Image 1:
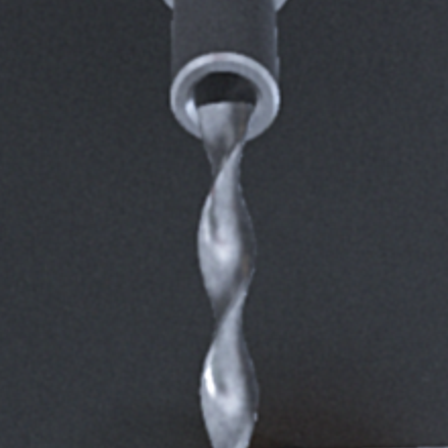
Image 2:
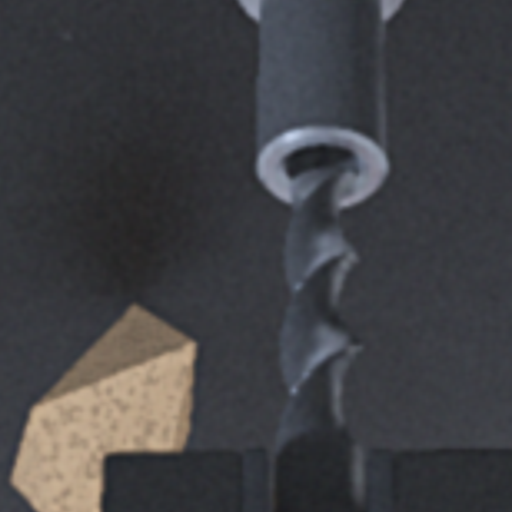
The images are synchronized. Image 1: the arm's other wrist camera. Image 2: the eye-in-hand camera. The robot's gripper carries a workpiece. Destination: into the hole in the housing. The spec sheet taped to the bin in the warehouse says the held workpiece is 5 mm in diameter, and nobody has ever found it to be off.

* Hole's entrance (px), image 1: [224, 103]
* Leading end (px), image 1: [224, 108]
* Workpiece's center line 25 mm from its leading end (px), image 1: [229, 403]
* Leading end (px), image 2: [322, 183]
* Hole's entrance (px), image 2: [322, 173]
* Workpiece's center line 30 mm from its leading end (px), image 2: [320, 395]
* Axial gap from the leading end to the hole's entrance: 0.0007 m
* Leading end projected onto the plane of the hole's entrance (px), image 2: [322, 174]
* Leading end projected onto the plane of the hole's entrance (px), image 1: [224, 102]
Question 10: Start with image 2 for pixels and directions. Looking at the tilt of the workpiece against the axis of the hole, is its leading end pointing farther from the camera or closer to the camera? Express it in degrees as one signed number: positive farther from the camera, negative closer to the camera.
29
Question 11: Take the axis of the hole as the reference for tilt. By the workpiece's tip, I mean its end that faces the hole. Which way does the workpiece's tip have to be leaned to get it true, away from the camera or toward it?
Toward
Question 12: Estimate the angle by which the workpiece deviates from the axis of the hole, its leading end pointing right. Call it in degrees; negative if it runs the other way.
0
